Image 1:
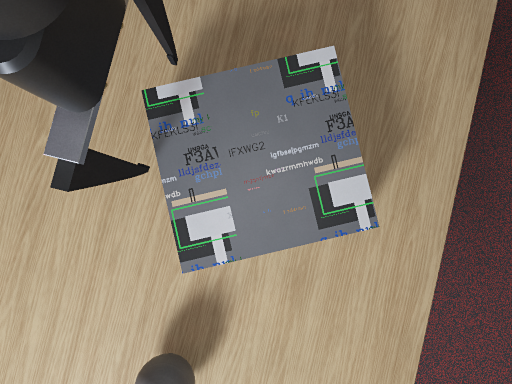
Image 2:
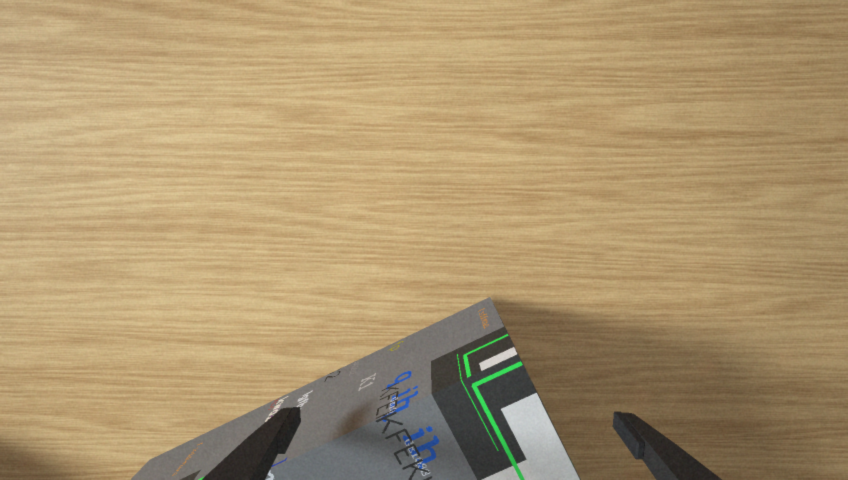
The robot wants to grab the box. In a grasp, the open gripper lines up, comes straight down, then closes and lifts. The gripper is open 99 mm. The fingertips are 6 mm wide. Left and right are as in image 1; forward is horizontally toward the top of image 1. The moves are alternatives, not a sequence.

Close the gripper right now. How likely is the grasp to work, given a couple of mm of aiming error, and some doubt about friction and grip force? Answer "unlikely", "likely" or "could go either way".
unlikely

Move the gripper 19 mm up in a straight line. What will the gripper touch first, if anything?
Nothing

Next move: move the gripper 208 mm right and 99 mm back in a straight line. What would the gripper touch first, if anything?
The box
